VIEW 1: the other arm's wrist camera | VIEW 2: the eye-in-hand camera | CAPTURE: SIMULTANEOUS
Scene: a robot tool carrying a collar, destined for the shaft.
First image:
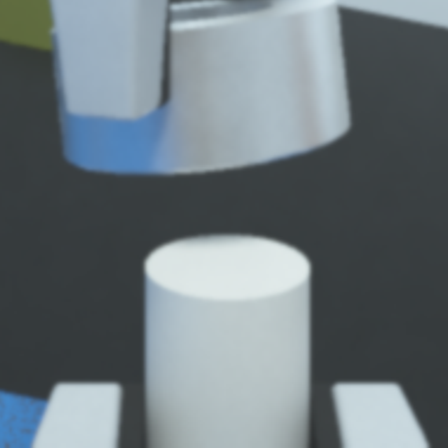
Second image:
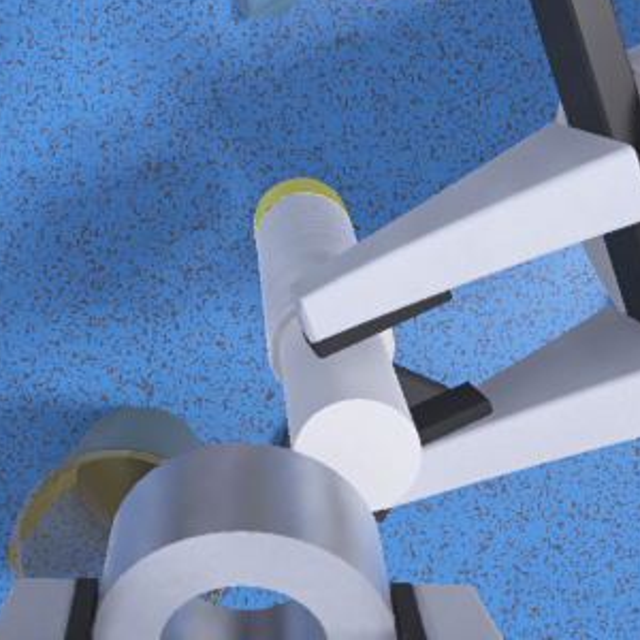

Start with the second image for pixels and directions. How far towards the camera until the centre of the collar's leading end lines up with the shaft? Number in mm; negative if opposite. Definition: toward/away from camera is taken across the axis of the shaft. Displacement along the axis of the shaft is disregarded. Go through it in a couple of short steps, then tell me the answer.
The second image: leading end at [244, 552], shaft at [357, 457]
The first image: leading end at [207, 137], shaft at [227, 265]
Let g be the gap along the axis, d the offset away from the second image's camera, and s the offset to the right in the second image
s ≈ -15.2 mm
In the second image it looks 7.8 mm out along the axis: 0.54 g + 0.84 d + 0.09 s = 7.8
In the first image it looks 13.8 mm out along the axis: 0.93 g + 0.07 d - 0.36 s = 13.8
Solving: g = 8.5 mm, d = 5.4 mm
So: 5.4
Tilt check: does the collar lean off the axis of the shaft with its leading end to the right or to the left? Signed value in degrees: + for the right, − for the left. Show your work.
Leading end at [244, 552]
10 mm back along its center line: [244, 619]
If it were straight, that would be at [246, 610]
The difference has a component of 3.9 px to the left
At about 9.05 px/mm, that's 3.9 / 9.05 = 0.4 mm
Its tail end leans asin(0.4 / 10) = 2° that way, so its leading end points to the right
So: 2
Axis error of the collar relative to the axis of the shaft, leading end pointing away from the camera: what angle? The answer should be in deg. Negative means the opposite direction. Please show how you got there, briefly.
Leading end at [244, 552]
10 mm back along its center line: [244, 619]
If it were straight, that would be at [246, 610]
The difference has a component of 9.3 px further from the camera
At about 7.75 px/mm, that's 9.3 / 7.75 = 1.2 mm
Its tail end leans asin(1.2 / 10) = 7° that way, so its leading end points nearer to the camera
So: -7
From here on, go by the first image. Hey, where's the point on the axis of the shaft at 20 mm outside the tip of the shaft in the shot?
[227, 66]
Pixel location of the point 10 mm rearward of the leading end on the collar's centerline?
[197, 50]
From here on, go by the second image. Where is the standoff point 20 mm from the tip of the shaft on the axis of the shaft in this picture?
[382, 560]
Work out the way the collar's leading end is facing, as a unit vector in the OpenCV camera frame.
[0.03, -0.37, 0.93]
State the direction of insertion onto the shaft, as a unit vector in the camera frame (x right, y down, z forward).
[0.01, -0.25, 0.97]
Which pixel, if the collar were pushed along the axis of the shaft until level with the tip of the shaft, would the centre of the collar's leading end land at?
[243, 509]
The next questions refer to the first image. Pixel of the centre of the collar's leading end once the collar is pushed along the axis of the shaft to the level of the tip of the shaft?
[206, 210]
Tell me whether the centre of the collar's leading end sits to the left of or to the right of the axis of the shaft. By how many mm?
left, 2.2 mm
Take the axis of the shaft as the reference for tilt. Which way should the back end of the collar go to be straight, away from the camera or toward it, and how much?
Toward the camera, 4 degrees.
